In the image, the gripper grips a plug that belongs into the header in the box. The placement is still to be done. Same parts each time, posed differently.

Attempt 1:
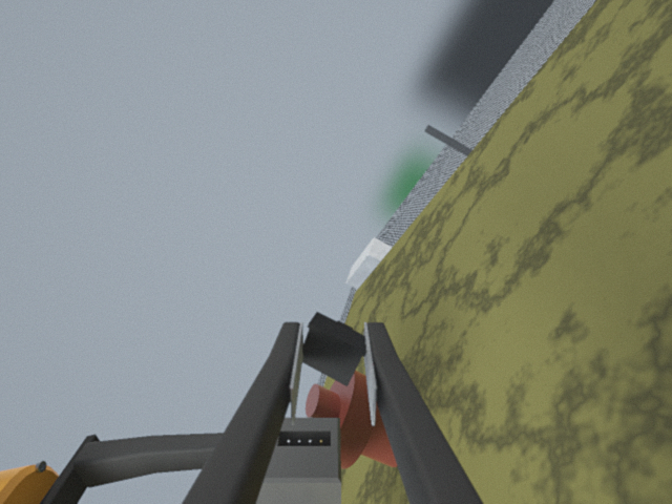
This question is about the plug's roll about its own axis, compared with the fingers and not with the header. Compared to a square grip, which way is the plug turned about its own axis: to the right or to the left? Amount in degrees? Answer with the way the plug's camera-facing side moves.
left, 22 deg

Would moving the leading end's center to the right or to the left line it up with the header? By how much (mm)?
left, 8.2 mm

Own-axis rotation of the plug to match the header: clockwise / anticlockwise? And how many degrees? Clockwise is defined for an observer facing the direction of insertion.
anticlockwise, 20 deg

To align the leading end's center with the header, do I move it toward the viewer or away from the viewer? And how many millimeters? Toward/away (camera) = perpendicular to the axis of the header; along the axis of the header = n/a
toward, 1.0 mm

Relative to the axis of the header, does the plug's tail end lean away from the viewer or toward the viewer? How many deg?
toward, 12 deg

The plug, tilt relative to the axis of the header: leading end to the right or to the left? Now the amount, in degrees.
left, 16 deg

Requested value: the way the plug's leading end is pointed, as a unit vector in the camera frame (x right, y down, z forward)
[-0.29, 0.79, 0.53]

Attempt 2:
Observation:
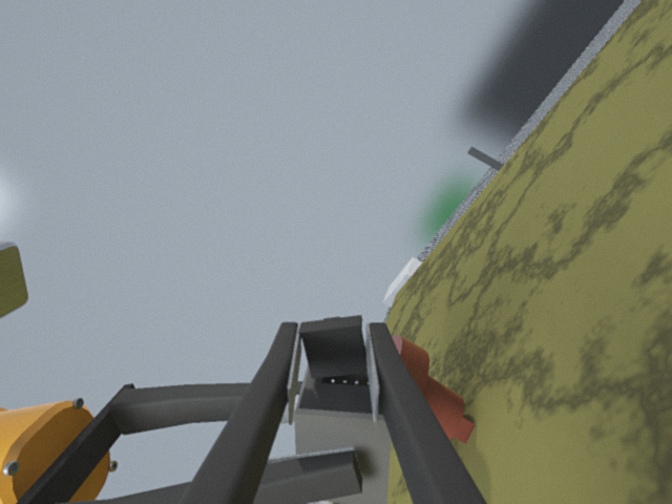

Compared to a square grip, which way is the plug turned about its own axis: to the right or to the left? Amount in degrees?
left, 6 deg

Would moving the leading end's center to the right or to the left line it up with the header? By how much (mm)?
right, 3.8 mm

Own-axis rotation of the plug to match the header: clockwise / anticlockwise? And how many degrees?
0 deg

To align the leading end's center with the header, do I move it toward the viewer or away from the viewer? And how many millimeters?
toward, 0.4 mm

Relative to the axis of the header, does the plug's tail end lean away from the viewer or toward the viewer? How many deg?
away, 1 deg

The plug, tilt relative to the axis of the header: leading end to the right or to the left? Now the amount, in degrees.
right, 11 deg

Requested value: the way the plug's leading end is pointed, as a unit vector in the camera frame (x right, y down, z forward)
[0.19, 0.93, 0.31]

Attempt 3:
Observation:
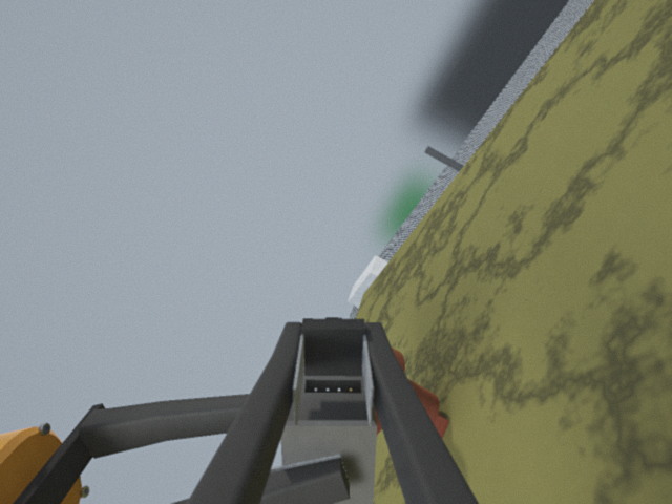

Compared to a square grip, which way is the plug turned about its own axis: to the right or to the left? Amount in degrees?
0 deg

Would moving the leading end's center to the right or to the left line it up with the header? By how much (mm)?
0.0 mm

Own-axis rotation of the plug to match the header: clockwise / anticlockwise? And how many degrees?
0 deg

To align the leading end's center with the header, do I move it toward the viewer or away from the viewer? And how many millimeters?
0.0 mm

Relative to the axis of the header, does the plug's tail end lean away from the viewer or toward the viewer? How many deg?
0 deg

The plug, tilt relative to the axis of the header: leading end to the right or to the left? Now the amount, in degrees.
0 deg

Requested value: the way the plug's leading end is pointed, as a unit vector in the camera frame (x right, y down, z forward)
[-0.01, 0.94, 0.33]

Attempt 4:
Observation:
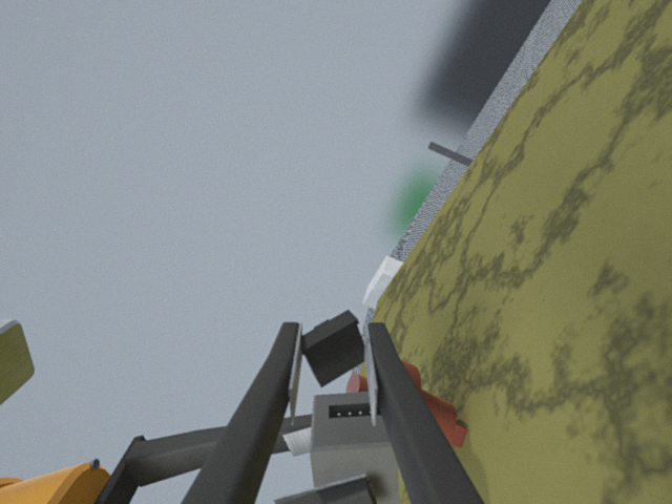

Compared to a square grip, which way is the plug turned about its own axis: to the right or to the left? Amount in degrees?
right, 26 deg

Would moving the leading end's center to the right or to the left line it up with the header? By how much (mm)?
right, 3.4 mm

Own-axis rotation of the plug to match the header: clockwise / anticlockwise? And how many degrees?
clockwise, 24 deg

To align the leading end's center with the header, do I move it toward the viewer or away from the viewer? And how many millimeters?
away, 5.5 mm

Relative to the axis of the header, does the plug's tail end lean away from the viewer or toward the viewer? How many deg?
toward, 10 deg

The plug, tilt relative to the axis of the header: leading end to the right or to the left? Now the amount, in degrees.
right, 13 deg

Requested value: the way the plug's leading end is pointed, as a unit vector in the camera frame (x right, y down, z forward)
[0.29, 0.83, 0.48]

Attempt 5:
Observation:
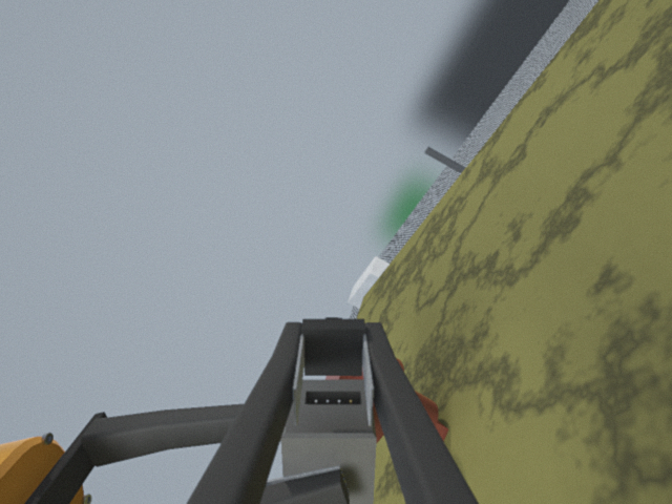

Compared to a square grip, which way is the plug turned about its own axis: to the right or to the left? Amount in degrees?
0 deg

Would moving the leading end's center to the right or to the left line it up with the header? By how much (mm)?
0.0 mm

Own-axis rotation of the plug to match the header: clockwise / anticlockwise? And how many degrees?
0 deg

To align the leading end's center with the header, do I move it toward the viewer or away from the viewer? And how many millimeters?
0.0 mm

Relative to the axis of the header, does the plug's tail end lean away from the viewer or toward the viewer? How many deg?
0 deg

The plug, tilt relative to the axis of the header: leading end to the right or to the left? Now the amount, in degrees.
0 deg

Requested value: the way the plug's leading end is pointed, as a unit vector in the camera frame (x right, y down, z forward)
[-0.01, 0.94, 0.33]

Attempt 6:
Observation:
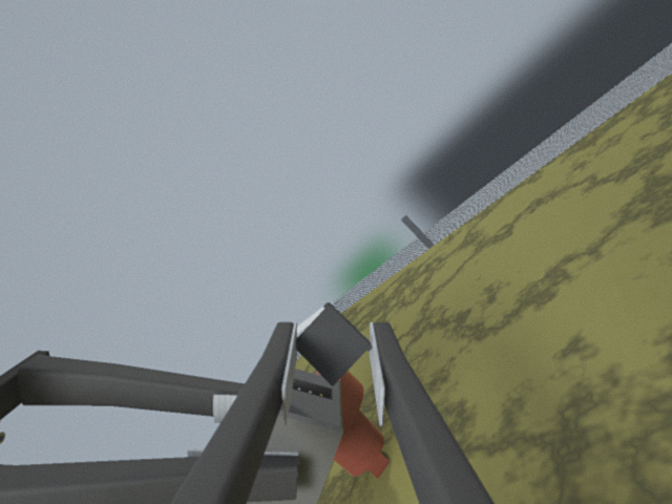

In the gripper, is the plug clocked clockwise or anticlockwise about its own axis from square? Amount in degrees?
clockwise, 11 deg

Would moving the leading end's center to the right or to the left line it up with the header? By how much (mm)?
right, 0.2 mm

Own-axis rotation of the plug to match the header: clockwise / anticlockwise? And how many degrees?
anticlockwise, 19 deg

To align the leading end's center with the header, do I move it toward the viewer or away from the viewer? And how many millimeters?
away, 5.3 mm

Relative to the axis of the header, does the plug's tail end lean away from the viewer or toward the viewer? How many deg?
away, 13 deg

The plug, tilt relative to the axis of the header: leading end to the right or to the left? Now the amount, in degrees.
left, 24 deg

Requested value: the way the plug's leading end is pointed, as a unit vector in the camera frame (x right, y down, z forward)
[-0.68, 0.73, 0.01]

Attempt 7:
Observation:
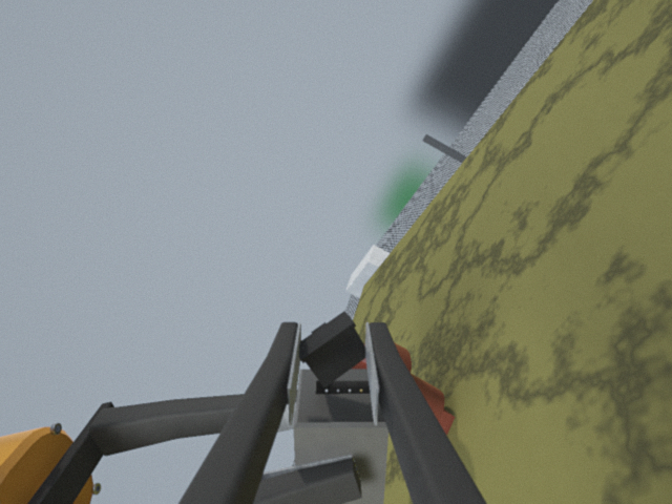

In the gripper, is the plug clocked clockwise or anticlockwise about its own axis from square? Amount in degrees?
anticlockwise, 27 deg

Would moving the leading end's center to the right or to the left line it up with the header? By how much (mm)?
right, 0.2 mm

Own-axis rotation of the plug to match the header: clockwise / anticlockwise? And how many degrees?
clockwise, 23 deg

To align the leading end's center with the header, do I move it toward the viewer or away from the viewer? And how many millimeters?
toward, 2.5 mm

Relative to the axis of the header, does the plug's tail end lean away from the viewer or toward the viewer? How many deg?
toward, 19 deg

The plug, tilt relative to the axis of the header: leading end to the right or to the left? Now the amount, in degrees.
right, 22 deg

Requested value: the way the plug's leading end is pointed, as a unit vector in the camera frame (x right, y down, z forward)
[0.37, 0.72, 0.59]

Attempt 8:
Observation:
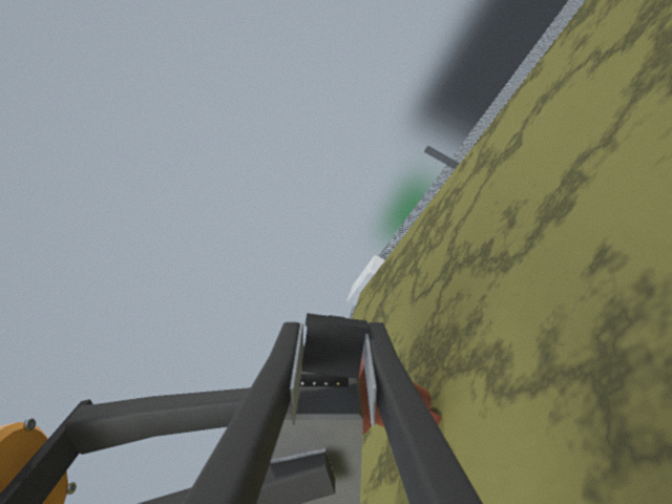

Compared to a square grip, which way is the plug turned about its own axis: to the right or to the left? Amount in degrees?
right, 1 deg

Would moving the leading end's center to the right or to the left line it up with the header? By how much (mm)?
left, 3.3 mm

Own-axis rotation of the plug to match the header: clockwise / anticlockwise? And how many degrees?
0 deg

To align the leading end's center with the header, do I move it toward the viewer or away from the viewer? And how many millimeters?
away, 0.4 mm

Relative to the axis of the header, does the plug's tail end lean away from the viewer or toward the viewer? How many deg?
away, 8 deg

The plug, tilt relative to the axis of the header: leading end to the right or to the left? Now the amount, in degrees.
left, 8 deg

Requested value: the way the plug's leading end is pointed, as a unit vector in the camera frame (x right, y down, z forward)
[-0.14, 0.97, 0.20]
